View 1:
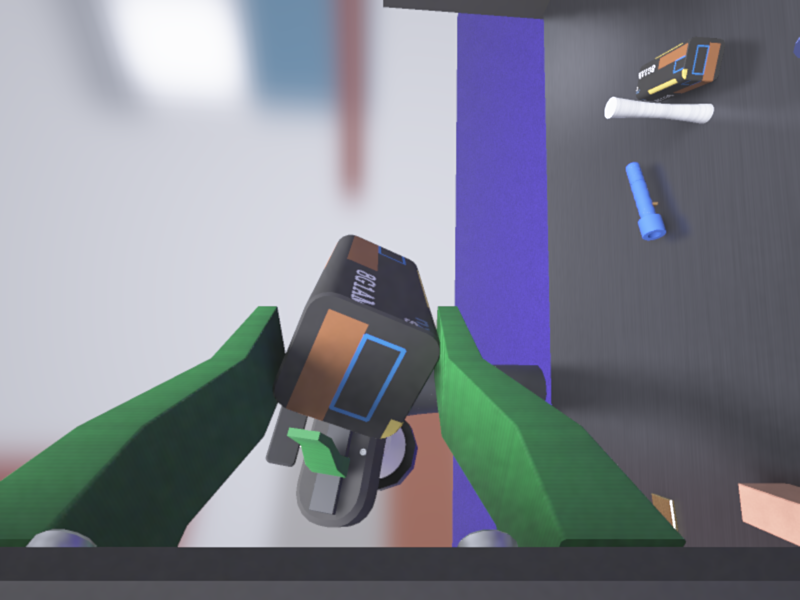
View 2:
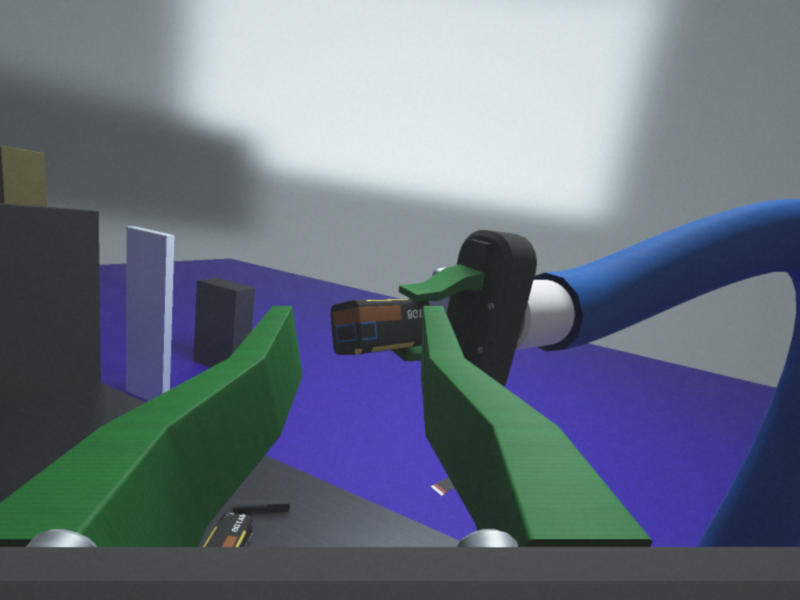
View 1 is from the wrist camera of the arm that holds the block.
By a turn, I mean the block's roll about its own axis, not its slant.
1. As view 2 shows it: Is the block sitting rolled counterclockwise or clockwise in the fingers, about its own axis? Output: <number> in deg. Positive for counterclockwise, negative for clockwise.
+25
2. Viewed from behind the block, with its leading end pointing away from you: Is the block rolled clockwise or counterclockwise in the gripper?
Clockwise
